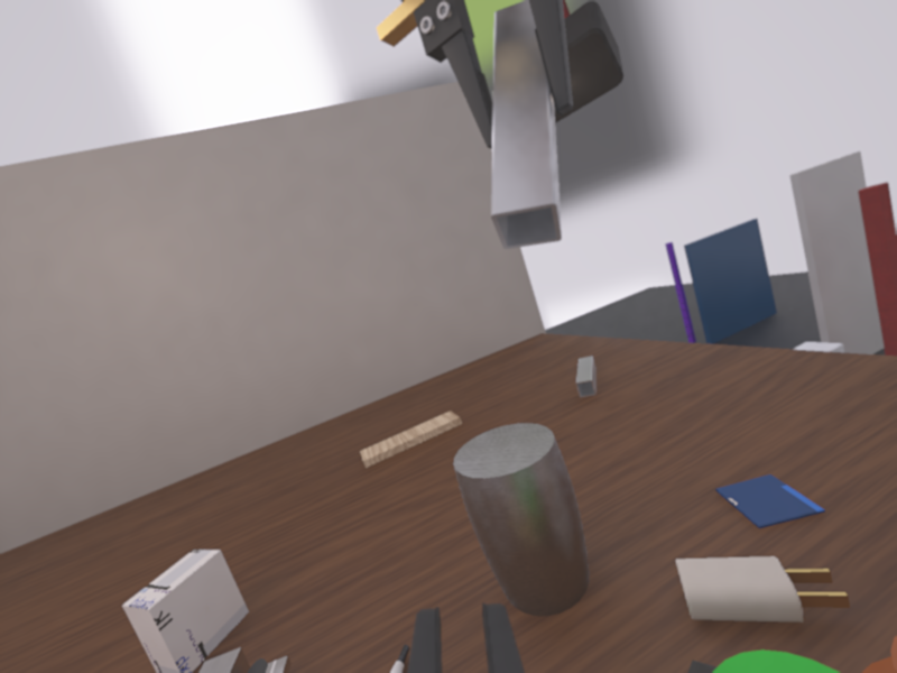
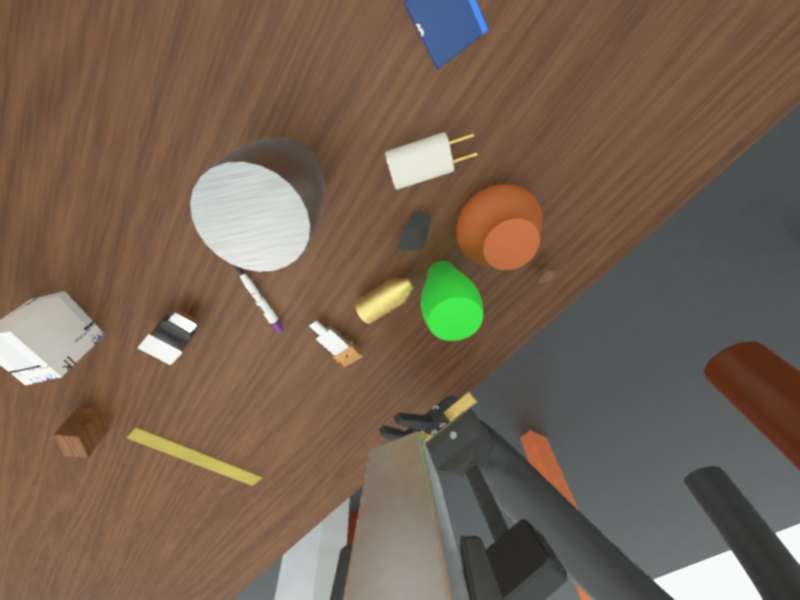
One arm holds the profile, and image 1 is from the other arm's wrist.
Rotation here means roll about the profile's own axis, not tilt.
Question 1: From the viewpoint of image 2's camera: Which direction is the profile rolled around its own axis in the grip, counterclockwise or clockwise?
counterclockwise
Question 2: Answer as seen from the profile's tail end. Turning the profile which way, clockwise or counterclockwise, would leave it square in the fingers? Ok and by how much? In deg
clockwise, 17.6 deg
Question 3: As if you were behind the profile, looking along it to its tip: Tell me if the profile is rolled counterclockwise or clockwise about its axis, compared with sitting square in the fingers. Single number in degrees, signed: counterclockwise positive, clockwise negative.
17.6
